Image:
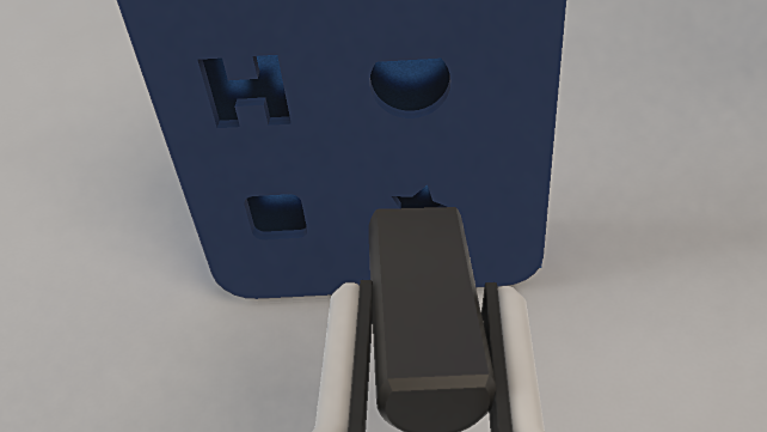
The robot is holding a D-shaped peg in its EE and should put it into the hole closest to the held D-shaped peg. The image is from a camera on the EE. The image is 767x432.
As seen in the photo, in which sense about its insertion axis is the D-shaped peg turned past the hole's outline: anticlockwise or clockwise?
clockwise

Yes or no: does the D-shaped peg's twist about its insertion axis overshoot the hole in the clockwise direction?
Yes

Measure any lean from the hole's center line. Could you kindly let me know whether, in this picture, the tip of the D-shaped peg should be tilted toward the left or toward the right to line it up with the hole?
The tip should be tilted toward the right.

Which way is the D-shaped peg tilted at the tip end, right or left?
Left

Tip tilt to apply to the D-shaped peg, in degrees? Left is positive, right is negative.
-3°

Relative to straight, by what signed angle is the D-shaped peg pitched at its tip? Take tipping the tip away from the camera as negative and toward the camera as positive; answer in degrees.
-2°

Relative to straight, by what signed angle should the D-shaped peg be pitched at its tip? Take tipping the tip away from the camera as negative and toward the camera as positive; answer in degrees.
+2°

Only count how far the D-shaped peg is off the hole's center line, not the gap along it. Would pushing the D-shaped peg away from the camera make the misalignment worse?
No

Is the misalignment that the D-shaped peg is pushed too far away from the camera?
No

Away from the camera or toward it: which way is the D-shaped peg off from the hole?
toward
